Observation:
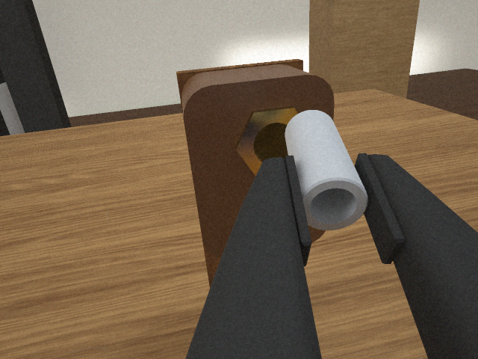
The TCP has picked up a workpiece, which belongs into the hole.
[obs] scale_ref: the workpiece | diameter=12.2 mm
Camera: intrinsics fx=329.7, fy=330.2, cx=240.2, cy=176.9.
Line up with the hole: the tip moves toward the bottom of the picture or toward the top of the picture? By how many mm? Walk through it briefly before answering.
Tip at (309, 133), hole at (275, 144)
Gap along the axis ≈ 17.8 mm
Pushed straight in, it lands at (287, 115)
Its miss has a component of 28.6 px toward the top of the picture
Scale that way ≈ 3.25 px/mm
Offset = 28.6 / 3.25 = 8.8 mm
Answer: Down, 8.8 mm
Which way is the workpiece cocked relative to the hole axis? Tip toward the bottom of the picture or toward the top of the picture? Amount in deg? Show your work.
Tip at (309, 133)
20 mm back along its center line: (324, 180)
If it were straight, that would be at (348, 163)
The difference has a component of 17.3 px toward the bottom of the picture
At about 4.76 px/mm, that's 17.3 / 4.76 = 3.6 mm
Its rear end leans asin(3.6 / 20) = 10° that way, so its tip points toward the top of the picture
Answer: Up, 10°
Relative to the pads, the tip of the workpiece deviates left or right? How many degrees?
Right, 3°
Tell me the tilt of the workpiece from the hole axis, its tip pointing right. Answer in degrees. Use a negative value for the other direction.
12
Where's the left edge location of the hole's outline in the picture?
(253, 145)
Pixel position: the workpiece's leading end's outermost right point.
(334, 134)
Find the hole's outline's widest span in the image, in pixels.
45 px
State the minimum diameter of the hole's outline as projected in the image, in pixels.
40 px
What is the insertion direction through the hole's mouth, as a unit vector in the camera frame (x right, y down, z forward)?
[-0.18, -0.41, 0.89]
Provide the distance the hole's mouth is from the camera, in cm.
10.1 cm
